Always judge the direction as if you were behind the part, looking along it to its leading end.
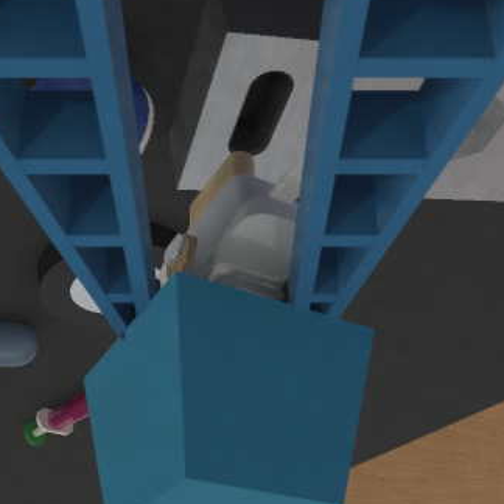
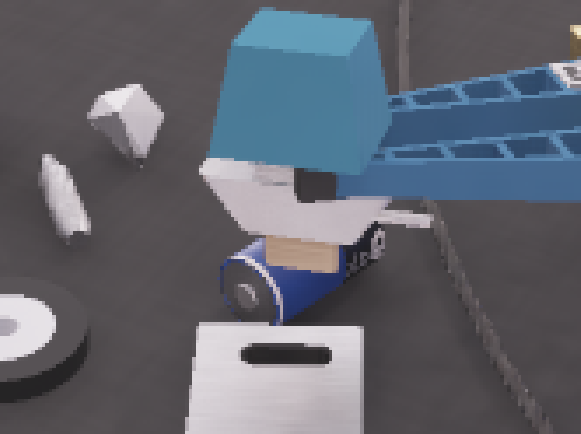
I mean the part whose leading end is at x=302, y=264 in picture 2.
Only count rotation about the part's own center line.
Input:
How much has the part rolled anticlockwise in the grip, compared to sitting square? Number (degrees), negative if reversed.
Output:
-28

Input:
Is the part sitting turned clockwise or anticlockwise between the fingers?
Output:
clockwise
